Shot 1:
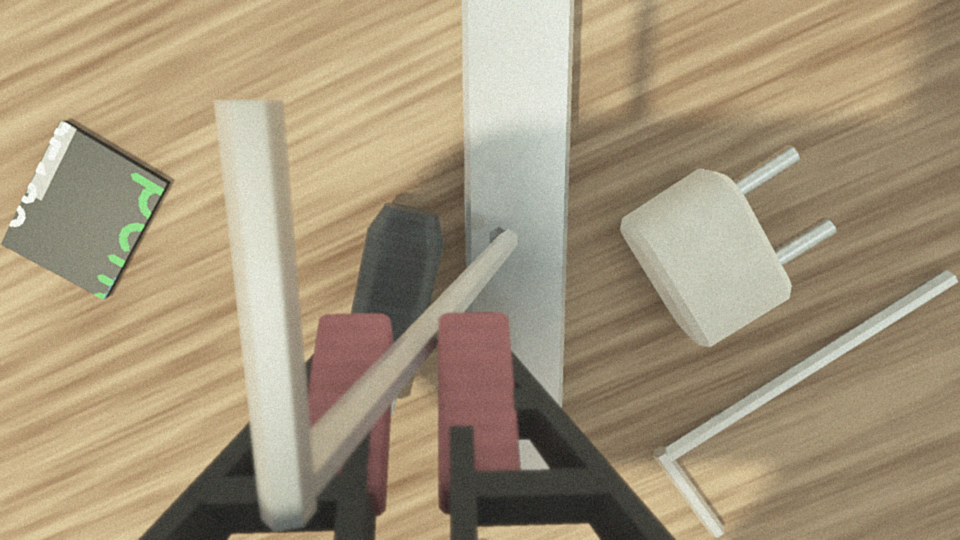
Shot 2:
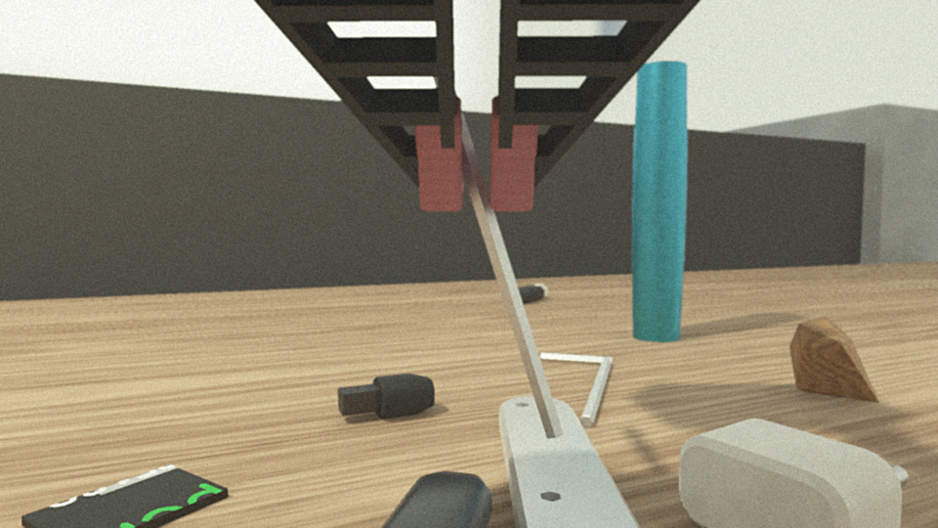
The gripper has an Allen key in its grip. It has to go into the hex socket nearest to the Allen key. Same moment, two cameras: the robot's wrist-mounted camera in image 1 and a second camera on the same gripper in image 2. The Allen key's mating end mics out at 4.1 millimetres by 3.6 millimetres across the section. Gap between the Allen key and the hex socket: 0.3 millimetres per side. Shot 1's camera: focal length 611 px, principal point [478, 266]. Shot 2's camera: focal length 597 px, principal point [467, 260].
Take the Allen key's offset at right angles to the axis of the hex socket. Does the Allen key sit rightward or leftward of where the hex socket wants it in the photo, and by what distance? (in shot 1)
Rightward, 1.0 mm
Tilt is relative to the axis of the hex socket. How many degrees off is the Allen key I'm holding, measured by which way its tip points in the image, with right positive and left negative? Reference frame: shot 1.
18°
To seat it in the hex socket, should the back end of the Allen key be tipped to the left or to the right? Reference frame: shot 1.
right
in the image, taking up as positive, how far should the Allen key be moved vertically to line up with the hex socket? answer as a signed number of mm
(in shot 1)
-2.4 mm
